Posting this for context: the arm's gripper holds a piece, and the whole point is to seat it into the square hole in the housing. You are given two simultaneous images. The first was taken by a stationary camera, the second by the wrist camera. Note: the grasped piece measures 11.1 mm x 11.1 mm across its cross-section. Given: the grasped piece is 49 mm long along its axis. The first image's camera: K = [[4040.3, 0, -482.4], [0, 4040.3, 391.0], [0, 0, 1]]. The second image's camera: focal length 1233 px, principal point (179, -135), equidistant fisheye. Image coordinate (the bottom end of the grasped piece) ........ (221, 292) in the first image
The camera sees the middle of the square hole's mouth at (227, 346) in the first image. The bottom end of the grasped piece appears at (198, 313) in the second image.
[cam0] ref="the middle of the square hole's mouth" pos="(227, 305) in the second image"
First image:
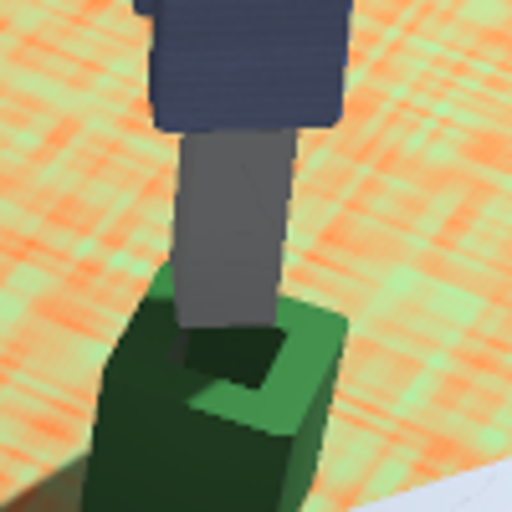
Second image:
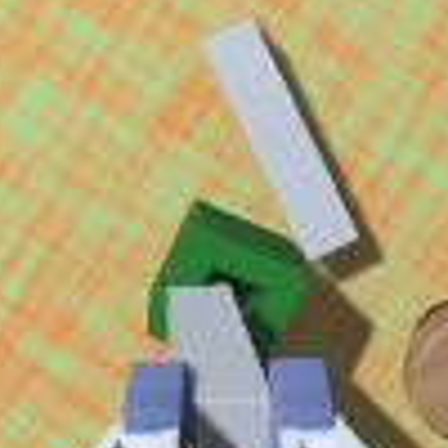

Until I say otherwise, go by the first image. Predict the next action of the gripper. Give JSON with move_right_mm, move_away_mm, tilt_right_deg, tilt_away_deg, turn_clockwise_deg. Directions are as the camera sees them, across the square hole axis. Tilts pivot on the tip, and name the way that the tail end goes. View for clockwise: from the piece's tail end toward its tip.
{"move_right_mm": 1.8, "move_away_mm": -5.1, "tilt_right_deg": 3, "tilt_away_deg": 6, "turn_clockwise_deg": 25}
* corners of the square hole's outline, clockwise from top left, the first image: (196, 301), (290, 331), (258, 392), (163, 360)
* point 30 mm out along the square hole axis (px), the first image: (266, 149)
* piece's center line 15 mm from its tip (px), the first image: (231, 203)
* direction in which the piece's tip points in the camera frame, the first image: [0.06, 0.66, 0.75]
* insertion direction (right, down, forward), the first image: [-0.03, 0.73, 0.69]
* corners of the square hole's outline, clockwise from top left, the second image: (211, 265), (268, 290), (242, 343), (185, 319)
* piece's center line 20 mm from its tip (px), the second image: (211, 356)
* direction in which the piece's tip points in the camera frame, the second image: [-0.09, -0.01, 1.00]
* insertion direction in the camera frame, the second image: [0.00, 0.07, 1.00]
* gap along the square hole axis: 4 mm
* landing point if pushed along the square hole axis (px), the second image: (198, 308)
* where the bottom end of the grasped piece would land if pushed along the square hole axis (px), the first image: (217, 314)
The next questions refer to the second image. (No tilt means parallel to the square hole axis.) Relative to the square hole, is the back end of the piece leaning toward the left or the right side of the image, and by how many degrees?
Toward the right side, 5 degrees
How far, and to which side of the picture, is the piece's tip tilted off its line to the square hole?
5° to the left
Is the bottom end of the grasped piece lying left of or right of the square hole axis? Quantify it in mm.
5 mm left
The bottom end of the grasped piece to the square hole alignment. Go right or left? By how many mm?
5 mm right
